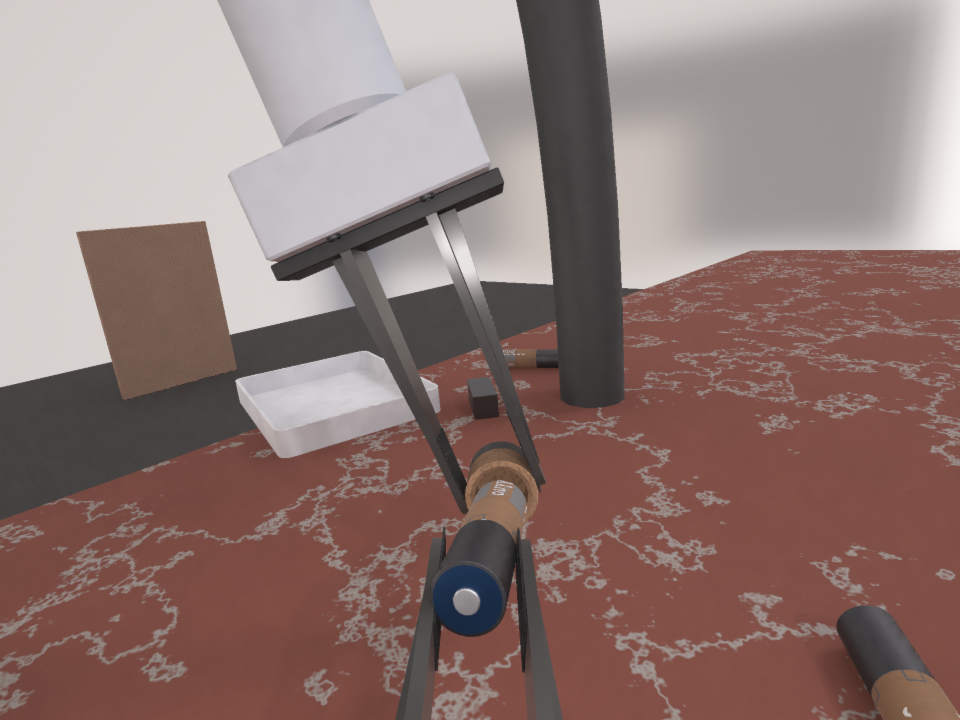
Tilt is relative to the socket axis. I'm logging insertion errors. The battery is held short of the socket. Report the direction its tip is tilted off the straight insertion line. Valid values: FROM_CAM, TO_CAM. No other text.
FROM_CAM
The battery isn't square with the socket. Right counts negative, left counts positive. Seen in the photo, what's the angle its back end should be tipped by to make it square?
-7°
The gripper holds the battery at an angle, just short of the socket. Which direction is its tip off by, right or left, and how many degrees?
Right, 7 degrees
